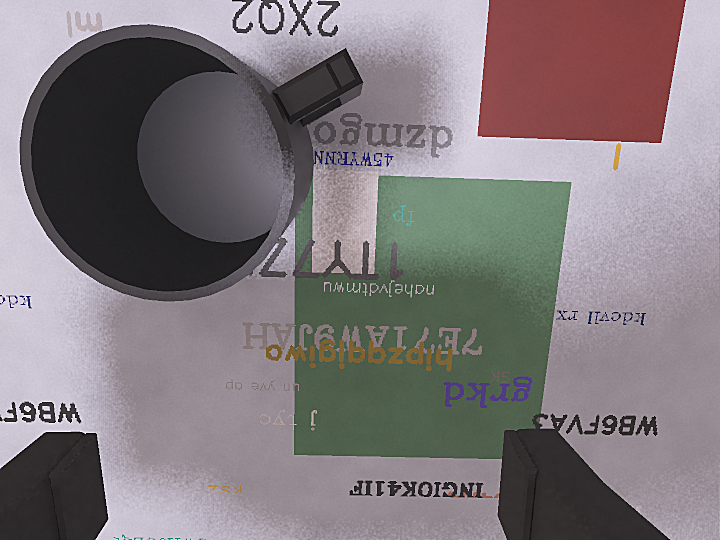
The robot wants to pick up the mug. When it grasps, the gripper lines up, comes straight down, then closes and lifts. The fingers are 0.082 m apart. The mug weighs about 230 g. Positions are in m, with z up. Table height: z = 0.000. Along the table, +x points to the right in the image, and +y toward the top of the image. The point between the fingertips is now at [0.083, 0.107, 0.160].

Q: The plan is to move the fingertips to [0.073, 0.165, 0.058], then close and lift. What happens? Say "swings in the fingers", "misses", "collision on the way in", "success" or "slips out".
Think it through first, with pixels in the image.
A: Open fingertips: [185, 164] and [408, 165]
Their height above the table: 0.058 m
Way in: clear.
The fingers overlap it by 0.029 m from their tips.
Width at the pads: 0.004 m
Once gripped, the pads press on it about 10° from head-on.
Weight: about 230 g
Center of mass: [215, 157], 0.036 m horizontally from the middle of where it's gripped
The pads can hold that.
Answer: success

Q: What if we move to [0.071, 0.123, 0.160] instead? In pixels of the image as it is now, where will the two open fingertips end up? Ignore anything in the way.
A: [36, 405] and [449, 403]
